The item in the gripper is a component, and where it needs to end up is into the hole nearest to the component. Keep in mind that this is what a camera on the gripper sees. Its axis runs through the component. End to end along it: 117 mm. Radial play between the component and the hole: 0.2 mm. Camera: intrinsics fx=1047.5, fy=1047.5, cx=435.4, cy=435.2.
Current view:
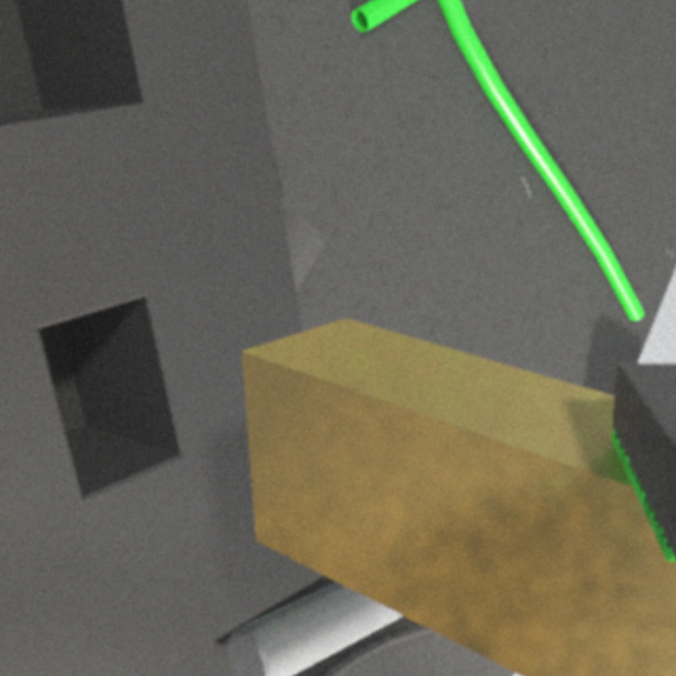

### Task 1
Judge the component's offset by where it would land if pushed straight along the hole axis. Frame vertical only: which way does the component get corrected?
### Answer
Toward the bottom
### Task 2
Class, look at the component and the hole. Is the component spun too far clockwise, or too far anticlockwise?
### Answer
clockwise
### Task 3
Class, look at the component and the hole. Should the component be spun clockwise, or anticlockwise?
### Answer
anticlockwise
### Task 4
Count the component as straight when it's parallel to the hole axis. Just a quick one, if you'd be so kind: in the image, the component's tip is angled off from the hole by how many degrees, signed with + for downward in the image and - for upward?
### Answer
-5°
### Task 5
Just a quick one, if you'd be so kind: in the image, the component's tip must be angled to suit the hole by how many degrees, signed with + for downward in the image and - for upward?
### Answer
+5°
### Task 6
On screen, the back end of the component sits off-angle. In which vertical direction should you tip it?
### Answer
Up
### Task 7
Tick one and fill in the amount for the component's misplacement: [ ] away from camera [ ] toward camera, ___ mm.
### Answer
Away from camera, 3.6 mm
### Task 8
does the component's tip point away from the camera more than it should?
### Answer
no
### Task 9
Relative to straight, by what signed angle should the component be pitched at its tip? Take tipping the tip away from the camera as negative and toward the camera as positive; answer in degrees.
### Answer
-4°
